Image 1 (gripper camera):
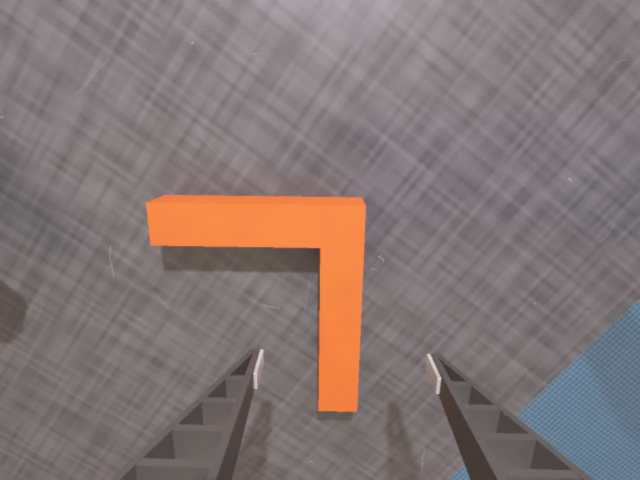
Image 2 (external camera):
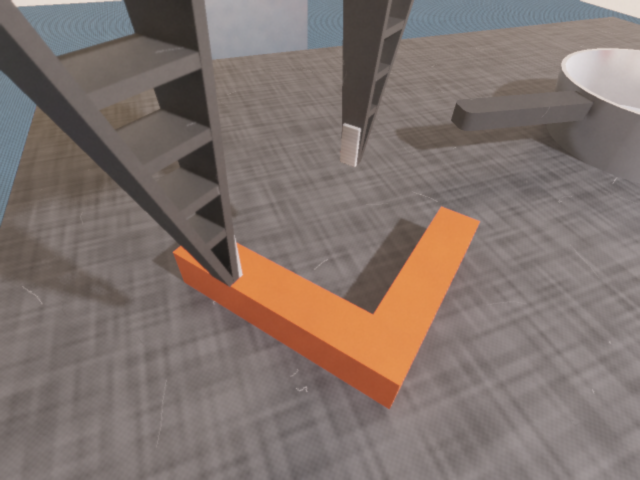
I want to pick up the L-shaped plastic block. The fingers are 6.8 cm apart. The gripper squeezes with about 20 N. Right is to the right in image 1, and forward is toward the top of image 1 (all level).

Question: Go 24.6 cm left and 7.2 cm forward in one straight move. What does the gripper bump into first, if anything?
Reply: Nothing
